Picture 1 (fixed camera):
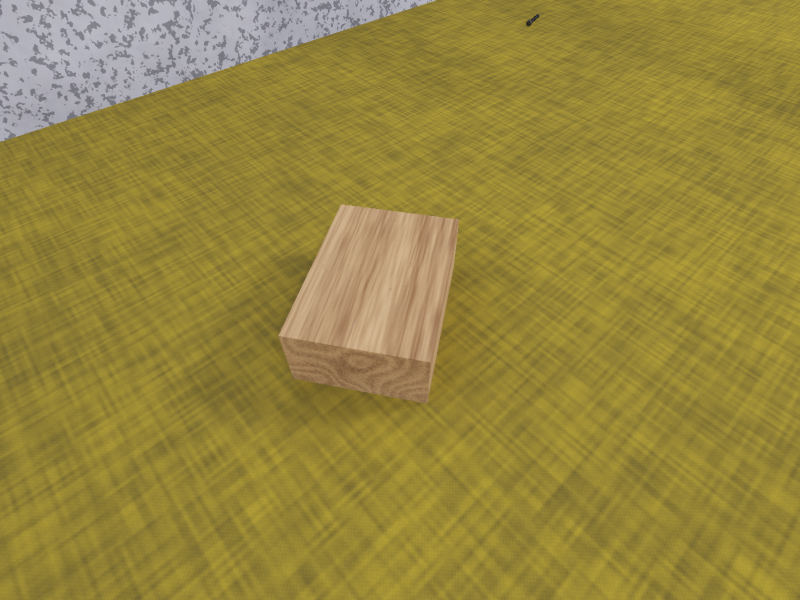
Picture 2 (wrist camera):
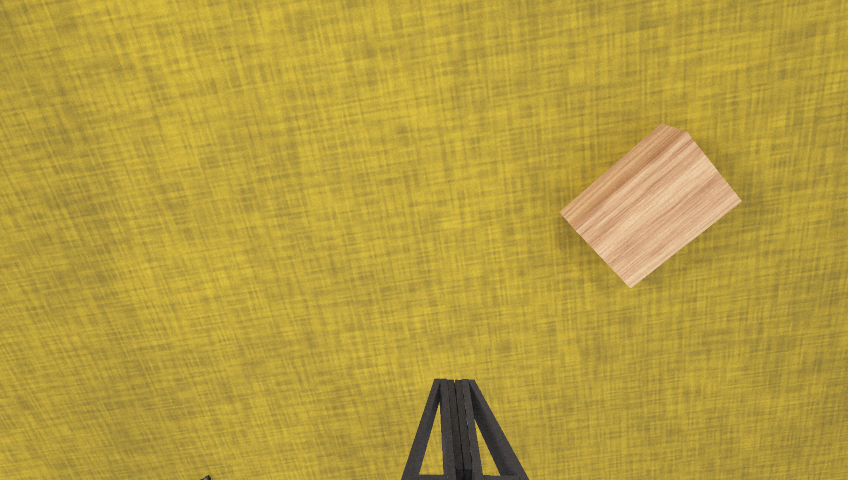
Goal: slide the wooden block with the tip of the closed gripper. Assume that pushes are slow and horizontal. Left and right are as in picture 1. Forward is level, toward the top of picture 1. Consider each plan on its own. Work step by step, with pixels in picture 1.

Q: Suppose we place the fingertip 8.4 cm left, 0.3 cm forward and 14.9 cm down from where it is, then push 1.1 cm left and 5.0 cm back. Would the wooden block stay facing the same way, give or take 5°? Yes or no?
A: Center of mass: [380, 295]
Path: [411, 187] to [386, 264]
The line of the push goes through the center of mass.
That leaves almost no lever to turn it.
Answer: Yes

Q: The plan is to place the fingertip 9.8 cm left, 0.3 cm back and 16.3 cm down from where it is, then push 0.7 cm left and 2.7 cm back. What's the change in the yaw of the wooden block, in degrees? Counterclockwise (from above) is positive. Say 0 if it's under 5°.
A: Center of mass: [380, 295]
Path: [382, 220] to [364, 260]
Looking along the push, its line passes 1.5 cm right of the center of mass.
Pushing on the right turns it counterclockwise.
Answer: 13

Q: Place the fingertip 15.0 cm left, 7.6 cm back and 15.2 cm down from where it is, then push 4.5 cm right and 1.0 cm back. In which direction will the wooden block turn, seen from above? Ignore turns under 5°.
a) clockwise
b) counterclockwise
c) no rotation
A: Center of mass: [380, 295]
Path: [227, 330] to [353, 352]
Looking along the push, its line passes 2.9 cm right of the center of mass.
Pushing on the right turns it counterclockwise.
Answer: b

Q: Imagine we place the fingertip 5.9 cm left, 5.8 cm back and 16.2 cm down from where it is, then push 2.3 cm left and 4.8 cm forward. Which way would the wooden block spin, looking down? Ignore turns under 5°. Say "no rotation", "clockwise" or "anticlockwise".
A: Center of mass: [380, 295]
Path: [477, 307] to [415, 227]
Looking along the push, its line passes 3.4 cm right of the center of mass.
Pushing on the right turns it counterclockwise.
Answer: anticlockwise

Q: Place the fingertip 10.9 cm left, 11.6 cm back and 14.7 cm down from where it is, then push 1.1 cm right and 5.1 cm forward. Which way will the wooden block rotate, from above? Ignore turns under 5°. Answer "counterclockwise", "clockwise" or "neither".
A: Center of mass: [380, 295]
Path: [330, 431] to [375, 297]
The line of the push goes through the center of mass.
That leaves almost no lever to turn it.
Answer: neither
